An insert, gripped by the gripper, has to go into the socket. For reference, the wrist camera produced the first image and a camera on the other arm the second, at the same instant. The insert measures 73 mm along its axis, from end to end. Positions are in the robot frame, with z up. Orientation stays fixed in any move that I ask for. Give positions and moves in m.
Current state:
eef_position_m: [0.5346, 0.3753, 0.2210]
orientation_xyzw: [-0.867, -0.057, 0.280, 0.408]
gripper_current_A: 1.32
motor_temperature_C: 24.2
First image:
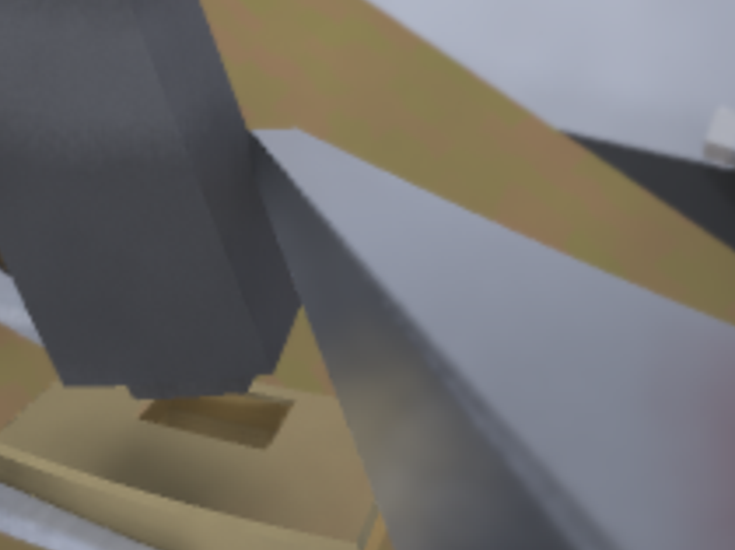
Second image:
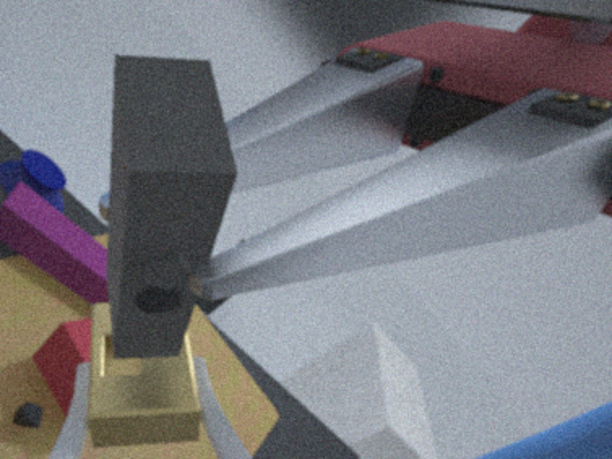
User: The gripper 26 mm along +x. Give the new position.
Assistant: [0.5606, 0.3753, 0.2210]
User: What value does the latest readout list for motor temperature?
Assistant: 24.2 C
